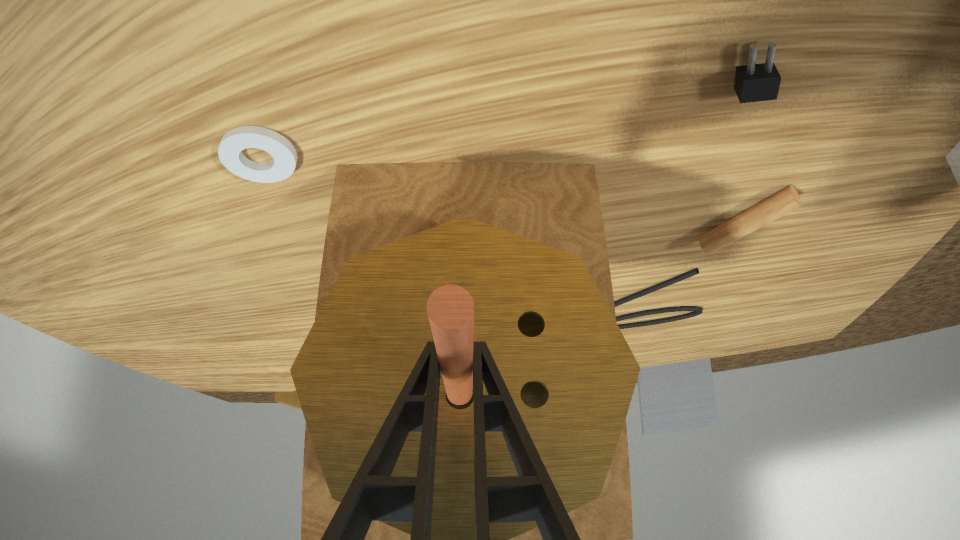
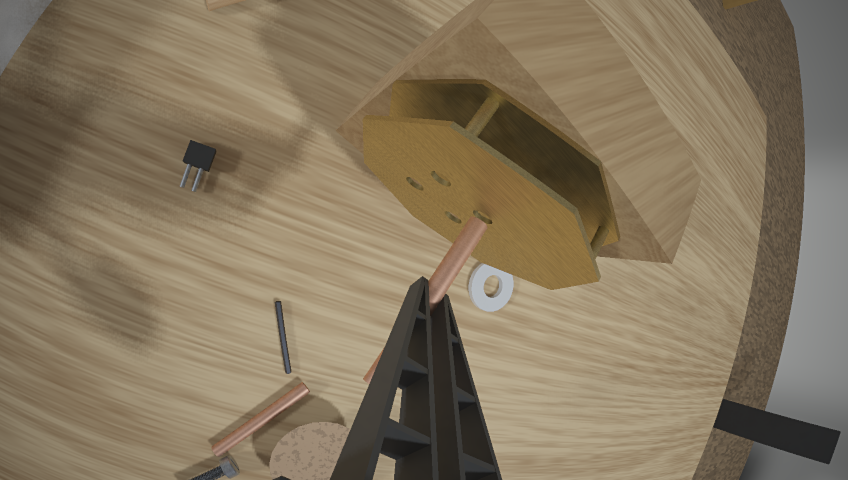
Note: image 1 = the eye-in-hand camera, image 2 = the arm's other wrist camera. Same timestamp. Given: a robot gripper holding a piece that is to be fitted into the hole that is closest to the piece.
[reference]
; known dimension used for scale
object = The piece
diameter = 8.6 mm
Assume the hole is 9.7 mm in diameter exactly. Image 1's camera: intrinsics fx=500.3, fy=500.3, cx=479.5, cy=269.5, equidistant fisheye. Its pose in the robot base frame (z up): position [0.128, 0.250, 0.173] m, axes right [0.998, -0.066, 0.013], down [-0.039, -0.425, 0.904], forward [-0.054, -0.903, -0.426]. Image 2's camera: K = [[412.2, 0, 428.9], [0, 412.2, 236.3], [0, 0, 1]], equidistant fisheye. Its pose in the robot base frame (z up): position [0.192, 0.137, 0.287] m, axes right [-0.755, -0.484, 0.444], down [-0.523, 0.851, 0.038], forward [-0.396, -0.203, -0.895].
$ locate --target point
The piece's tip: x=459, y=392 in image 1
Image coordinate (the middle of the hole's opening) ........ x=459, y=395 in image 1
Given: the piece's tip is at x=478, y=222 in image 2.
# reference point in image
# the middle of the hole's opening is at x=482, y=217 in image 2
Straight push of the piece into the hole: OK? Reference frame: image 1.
Yes. It's lined up and straight, so push it straight in.
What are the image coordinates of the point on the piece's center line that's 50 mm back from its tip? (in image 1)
x=455, y=351
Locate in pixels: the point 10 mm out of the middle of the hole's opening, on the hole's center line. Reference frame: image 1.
x=459, y=389
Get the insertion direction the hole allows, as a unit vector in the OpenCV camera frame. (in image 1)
[-0.02, 0.43, 0.90]
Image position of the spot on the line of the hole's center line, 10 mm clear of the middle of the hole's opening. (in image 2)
x=470, y=236
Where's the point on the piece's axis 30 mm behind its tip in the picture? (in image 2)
x=440, y=281
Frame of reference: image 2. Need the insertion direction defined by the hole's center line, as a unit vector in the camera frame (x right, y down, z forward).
[0.55, -0.80, 0.24]
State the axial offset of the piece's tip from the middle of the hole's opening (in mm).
3 mm
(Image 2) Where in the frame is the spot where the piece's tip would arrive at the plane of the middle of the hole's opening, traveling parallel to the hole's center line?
x=482, y=217
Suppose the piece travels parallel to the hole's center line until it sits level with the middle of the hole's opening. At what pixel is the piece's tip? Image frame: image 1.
x=459, y=394
